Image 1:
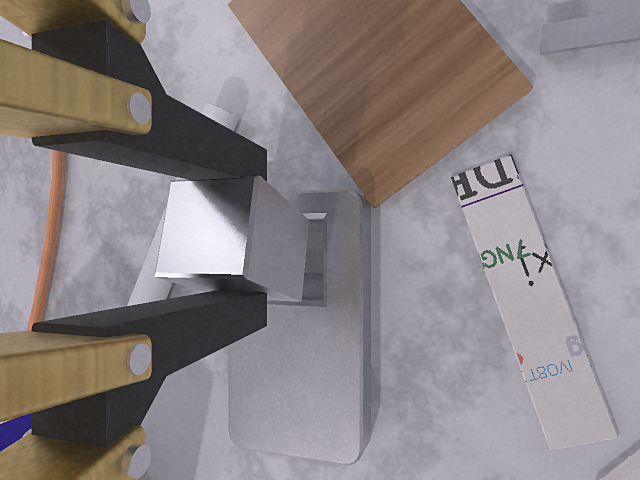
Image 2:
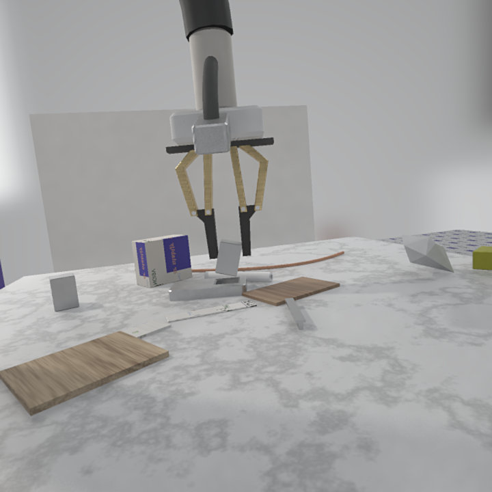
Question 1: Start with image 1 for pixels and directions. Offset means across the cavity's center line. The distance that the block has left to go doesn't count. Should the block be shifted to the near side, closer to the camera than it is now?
Yes

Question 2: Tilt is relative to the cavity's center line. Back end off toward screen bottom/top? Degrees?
Toward screen top, 15°
